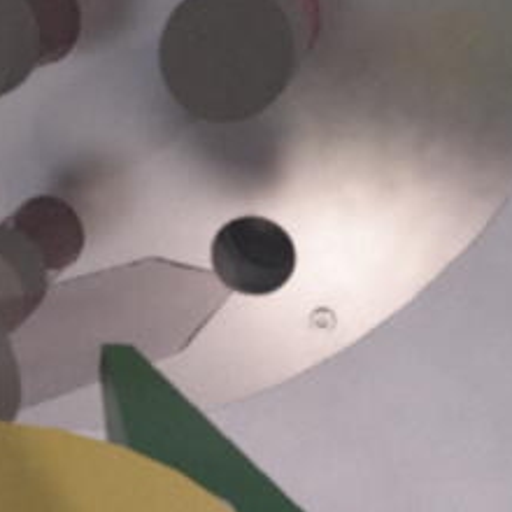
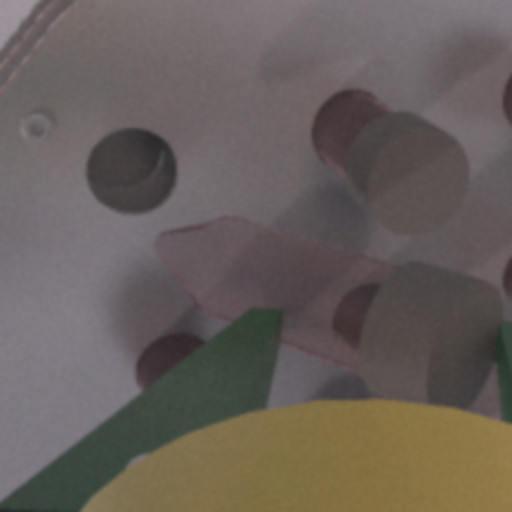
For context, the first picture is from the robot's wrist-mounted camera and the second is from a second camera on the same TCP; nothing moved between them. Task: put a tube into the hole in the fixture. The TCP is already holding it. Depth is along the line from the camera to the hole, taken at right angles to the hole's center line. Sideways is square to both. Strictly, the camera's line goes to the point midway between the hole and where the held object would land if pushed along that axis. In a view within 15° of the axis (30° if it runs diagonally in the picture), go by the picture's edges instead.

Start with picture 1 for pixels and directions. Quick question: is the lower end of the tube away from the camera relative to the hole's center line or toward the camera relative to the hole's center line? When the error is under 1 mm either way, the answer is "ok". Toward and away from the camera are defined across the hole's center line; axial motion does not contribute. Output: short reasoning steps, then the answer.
Picture 1: tip at (224, 285), hole at (252, 256)
Picture 2: tip at (163, 243), hole at (133, 172)
Let g be the gap along the axis, d the offset away from picture 1's camera, and s the offset to the right in picture 1
s ≈ -1.6 mm
In picture 1 it looks 6.5 mm out along the axis: 0.4 g + 0.92 d + 0.01 s = 6.5
In picture 2 it looks 12.5 mm out along the axis: 0.34 g - 0.71 d - 0.62 s = 12.5
Solving: g = 25.5 mm, d = -4.0 mm
Final answer: Toward
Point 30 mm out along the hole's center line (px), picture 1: (215, 318)
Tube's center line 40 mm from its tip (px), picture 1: (35, 346)
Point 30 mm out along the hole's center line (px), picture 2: (164, 230)
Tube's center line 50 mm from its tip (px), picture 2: (405, 329)
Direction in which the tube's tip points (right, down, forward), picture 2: [-0.82, -0.28, 0.49]
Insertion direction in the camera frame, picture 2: [-0.42, -0.44, 0.79]
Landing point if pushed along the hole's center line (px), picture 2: (136, 194)
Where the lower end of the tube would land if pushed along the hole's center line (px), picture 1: (255, 236)
